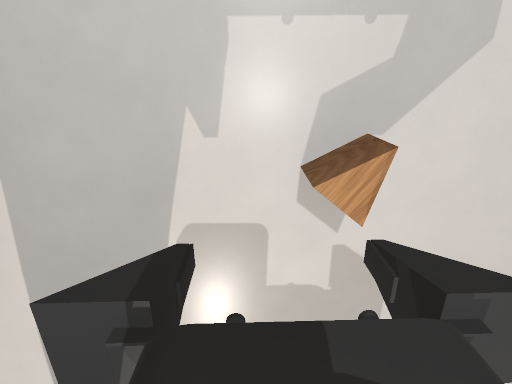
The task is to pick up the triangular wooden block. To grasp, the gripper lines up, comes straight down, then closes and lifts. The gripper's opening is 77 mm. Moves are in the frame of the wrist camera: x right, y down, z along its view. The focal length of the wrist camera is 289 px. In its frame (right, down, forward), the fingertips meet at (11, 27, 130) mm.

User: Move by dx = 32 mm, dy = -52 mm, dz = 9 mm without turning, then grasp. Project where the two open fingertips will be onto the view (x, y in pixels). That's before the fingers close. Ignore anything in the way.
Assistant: (264, 142) and (423, 140)

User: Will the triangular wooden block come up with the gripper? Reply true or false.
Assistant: true

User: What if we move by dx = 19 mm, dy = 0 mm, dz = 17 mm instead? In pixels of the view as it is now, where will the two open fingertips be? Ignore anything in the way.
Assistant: (238, 247) and (388, 244)

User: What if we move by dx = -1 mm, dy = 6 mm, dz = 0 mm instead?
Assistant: (193, 267) and (363, 263)

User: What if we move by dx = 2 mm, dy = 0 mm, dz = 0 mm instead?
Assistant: (198, 254) and (368, 250)
